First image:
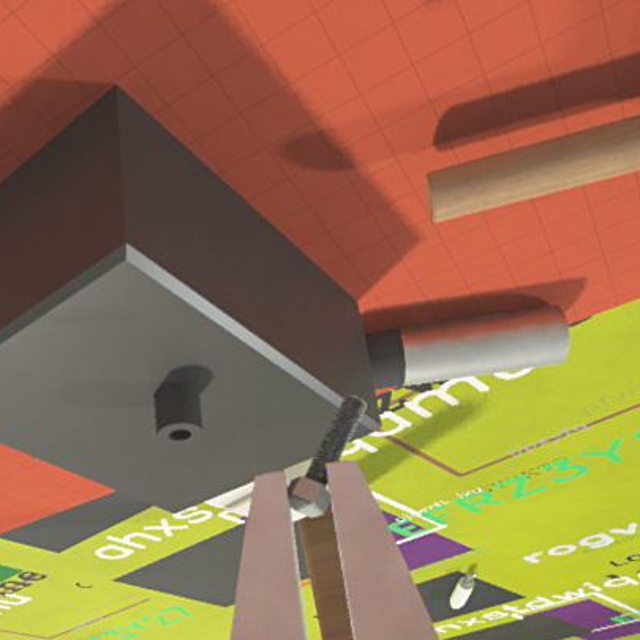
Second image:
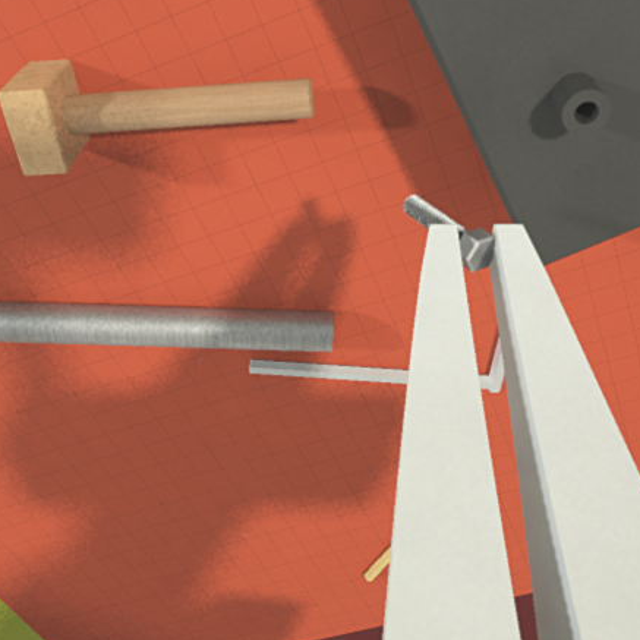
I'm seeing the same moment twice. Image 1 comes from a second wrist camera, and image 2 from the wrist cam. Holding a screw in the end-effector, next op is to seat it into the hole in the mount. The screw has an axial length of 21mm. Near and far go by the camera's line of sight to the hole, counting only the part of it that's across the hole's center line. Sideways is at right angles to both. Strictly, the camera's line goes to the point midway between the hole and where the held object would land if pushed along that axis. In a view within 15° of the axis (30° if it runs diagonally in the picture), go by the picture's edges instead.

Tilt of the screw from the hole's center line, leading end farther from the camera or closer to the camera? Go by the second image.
Closer

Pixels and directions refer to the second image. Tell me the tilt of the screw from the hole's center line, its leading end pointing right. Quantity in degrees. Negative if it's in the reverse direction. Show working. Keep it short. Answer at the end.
Leading end at (410, 203)
20 mm back along its center line: (481, 253)
If it were straight, that would be at (419, 262)
The difference has a component of 57.7 px right
At about 5.98 px/mm, that's 57.7 / 5.98 = 9.6 mm
Its back end leans asin(9.6 / 20) = 29° that way, so its leading end points left
So: -29
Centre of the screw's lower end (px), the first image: (355, 401)
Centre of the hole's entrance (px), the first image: (180, 435)
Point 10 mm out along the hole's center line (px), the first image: (183, 482)
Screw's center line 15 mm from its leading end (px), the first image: (317, 477)
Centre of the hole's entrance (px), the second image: (586, 112)
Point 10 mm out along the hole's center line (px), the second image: (601, 135)
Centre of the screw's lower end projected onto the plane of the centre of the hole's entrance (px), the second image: (408, 184)
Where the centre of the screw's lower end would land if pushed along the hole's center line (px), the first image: (348, 361)

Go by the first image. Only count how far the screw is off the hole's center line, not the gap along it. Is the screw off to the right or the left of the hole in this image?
The right

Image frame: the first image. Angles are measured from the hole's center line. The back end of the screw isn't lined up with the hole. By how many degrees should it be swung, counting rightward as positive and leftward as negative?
+32°

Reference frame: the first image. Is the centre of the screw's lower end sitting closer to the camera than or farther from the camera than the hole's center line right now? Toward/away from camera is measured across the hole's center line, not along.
Closer

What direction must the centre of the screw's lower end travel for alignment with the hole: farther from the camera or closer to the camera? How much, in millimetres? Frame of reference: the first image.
16.9 mm farther
